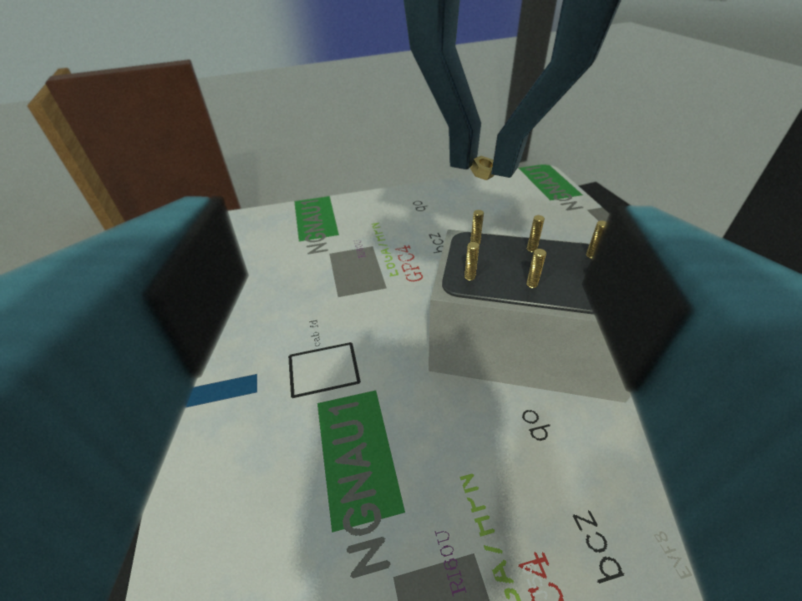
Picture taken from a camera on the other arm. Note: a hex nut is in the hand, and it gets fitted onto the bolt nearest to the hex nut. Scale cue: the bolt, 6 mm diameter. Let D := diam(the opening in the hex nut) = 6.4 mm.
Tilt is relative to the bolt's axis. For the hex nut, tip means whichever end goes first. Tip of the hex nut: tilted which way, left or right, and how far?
16° to the left
